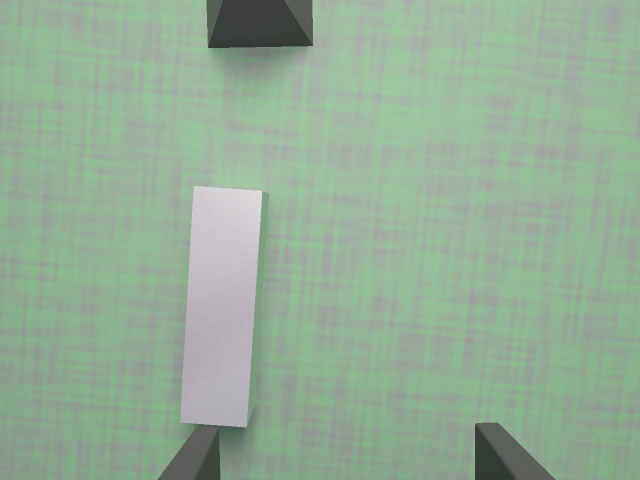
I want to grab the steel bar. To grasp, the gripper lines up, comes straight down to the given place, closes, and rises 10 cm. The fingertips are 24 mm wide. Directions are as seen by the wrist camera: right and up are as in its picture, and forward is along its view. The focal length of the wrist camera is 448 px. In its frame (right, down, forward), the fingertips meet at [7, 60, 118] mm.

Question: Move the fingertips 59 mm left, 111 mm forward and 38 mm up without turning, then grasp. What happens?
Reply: The fingers miss it, and close on air.

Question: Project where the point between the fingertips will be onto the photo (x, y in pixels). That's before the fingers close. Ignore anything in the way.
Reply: [219, 284]

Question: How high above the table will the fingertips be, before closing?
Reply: 32 mm

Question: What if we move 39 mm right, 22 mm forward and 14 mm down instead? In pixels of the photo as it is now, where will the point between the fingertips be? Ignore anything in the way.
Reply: [467, 478]

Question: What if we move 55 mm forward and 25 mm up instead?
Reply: [338, 331]
